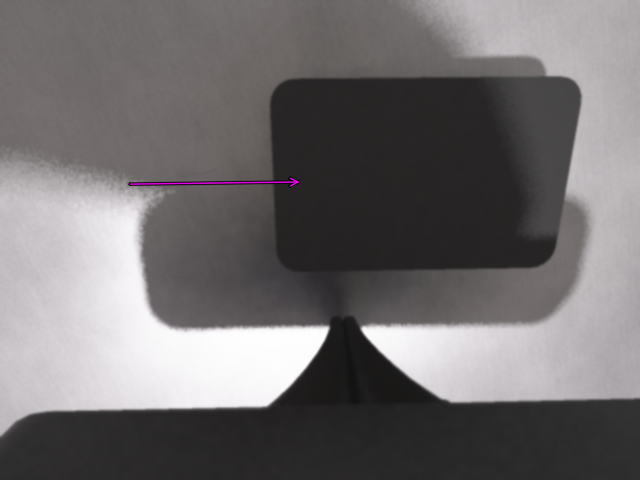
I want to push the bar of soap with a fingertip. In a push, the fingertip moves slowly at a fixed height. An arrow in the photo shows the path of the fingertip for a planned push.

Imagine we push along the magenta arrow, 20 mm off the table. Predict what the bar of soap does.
It slides along with almost no turn.
